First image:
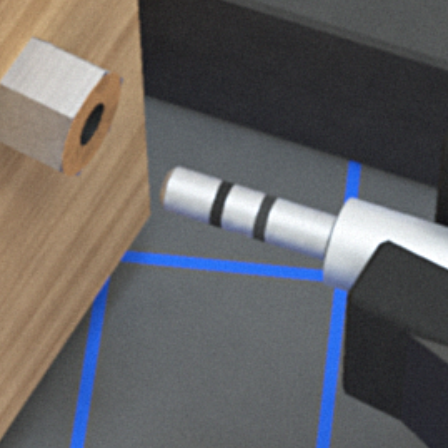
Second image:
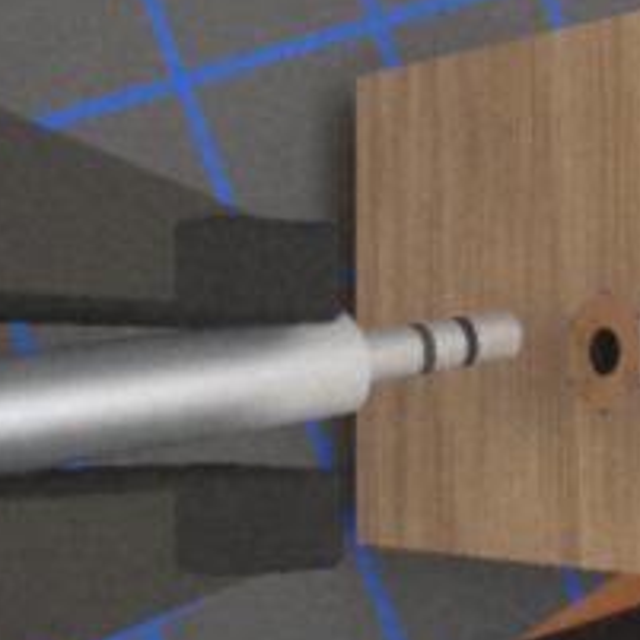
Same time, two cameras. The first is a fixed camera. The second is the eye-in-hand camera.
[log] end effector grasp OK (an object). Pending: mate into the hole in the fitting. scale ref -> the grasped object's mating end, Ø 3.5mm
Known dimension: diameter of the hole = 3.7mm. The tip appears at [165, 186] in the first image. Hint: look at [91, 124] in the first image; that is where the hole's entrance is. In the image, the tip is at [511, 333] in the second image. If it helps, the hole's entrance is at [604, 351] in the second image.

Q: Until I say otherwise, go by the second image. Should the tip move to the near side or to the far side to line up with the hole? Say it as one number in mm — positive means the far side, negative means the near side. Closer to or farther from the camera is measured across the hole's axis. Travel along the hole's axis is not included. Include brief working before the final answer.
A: The second image: tip at [511, 333], hole at [604, 351]
The first image: tip at [165, 186], hole at [91, 124]
Let g be the gap along the axis, d the offset away from the second image's camera, and s the offset downward in the second image
s ≈ -1.1 mm
In the second image it looks 6.6 mm out along the axis: 0.77 g + 0.63 d = 6.6
In the first image it looks 7.1 mm out along the axis: 0.95 g + 0.27 d + 0.15 s = 7.1
Solving: g = 7.2 mm, d = 1.7 mm
Answer: -1.7

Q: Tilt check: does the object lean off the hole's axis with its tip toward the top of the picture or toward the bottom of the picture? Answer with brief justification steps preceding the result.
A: Tip at [511, 333]
30 mm back along its center line: [104, 399]
If it were straight, that would be at [96, 320]
The difference has a component of 78.5 px toward the bottom of the picture
At about 16.85 px/mm, that's 78.5 / 16.85 = 4.7 mm
Its rear end leans asin(4.7 / 30) = 9° that way, so its tip points toward the top of the picture
Answer: up

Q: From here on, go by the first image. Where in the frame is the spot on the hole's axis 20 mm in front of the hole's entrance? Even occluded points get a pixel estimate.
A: [320, 235]

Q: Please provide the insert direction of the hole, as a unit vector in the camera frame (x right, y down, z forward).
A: [-0.88, -0.43, 0.21]

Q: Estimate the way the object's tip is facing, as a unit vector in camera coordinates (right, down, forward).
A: [-0.94, -0.30, 0.15]

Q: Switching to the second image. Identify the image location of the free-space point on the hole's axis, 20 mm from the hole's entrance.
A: [367, 346]

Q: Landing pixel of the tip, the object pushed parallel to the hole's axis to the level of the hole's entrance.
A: [590, 336]

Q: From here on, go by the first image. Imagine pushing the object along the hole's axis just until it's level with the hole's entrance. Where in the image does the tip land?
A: [84, 147]
